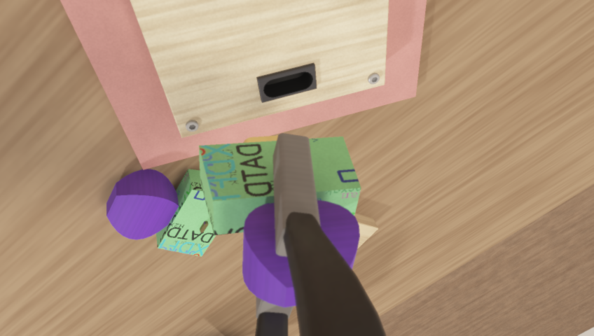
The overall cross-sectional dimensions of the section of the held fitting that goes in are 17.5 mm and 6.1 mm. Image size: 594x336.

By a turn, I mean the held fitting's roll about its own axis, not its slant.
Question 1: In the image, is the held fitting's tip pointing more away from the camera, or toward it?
Away

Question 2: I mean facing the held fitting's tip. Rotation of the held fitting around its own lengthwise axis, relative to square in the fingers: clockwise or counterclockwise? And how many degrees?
7° clockwise
